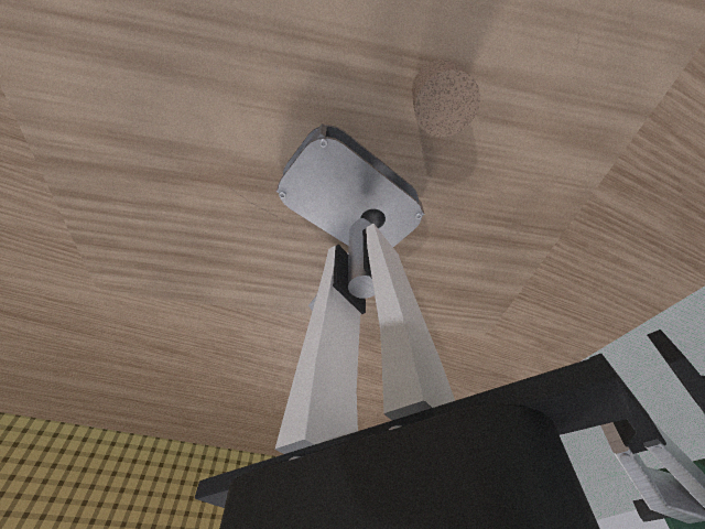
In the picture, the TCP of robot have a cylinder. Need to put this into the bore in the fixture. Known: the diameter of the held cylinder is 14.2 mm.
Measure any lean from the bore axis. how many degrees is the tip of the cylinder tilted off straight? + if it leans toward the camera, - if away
-2.0°
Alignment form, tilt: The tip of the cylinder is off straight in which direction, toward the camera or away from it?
The tip is off straight by 2.0° away from the camera.
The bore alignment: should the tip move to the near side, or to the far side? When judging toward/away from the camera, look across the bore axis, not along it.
far side
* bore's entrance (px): (372, 219)
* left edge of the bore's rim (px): (360, 220)
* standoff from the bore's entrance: 0.0089 m
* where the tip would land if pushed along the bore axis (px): (361, 213)
